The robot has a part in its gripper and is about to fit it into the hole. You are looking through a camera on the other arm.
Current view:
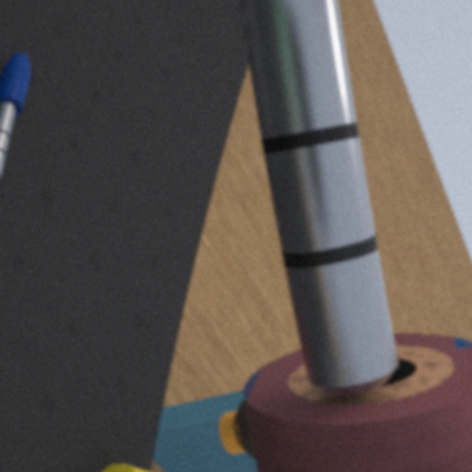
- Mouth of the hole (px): (370, 372)
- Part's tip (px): (355, 384)
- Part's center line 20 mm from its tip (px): (302, 92)
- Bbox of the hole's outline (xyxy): [324, 357, 416, 389]
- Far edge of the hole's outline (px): (368, 358)
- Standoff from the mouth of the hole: 0.09 cm
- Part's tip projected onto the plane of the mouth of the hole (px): (357, 395)
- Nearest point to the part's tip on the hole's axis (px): (369, 361)
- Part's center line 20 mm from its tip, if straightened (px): (325, 89)
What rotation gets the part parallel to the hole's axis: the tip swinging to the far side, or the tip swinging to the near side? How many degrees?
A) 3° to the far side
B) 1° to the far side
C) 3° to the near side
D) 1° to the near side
A
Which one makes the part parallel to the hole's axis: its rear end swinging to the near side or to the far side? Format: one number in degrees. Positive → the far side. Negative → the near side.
-3
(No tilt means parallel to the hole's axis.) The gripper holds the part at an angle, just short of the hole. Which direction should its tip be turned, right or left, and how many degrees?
Left, 4 degrees
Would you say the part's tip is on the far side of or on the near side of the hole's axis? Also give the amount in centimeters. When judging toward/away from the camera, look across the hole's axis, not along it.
Near side, 0.45 cm
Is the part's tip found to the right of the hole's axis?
No
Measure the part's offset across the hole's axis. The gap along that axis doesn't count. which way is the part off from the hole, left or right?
left
